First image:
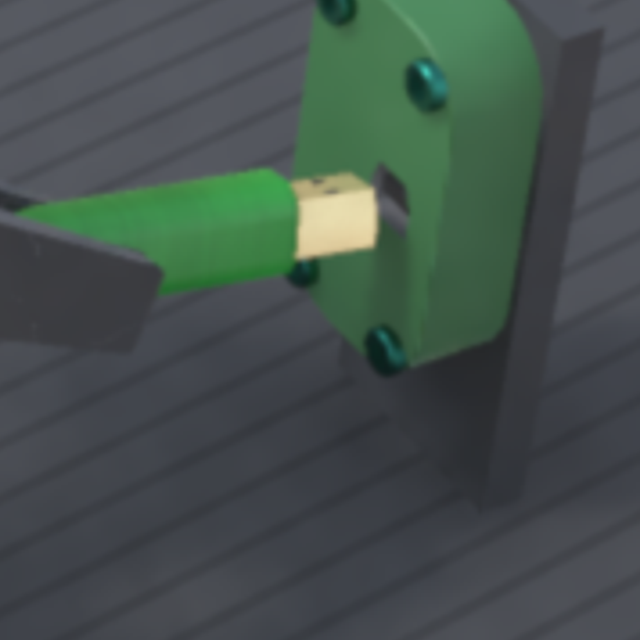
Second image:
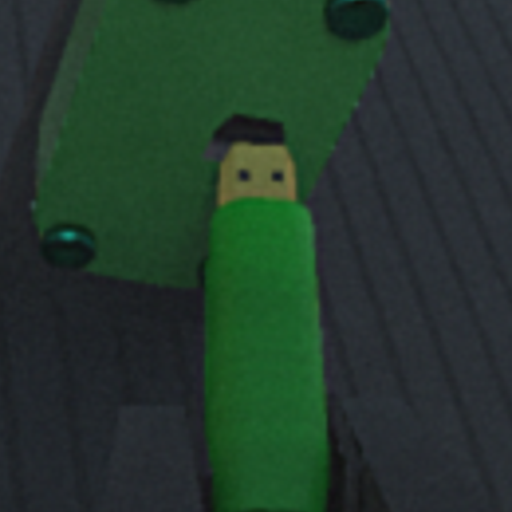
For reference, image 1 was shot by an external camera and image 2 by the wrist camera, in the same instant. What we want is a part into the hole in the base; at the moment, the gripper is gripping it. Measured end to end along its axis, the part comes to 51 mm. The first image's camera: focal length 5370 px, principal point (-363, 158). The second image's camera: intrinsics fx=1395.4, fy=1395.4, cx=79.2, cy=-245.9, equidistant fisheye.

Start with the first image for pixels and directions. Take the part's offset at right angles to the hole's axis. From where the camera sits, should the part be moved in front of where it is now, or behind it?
behind

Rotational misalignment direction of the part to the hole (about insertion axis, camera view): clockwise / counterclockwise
counterclockwise

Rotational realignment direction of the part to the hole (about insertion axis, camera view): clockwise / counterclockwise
clockwise

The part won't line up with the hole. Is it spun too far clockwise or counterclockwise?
It's spun 15° too far counterclockwise.

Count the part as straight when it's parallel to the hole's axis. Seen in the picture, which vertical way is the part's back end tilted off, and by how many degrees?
Up, 8°

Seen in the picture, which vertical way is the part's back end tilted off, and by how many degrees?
Up, 8°
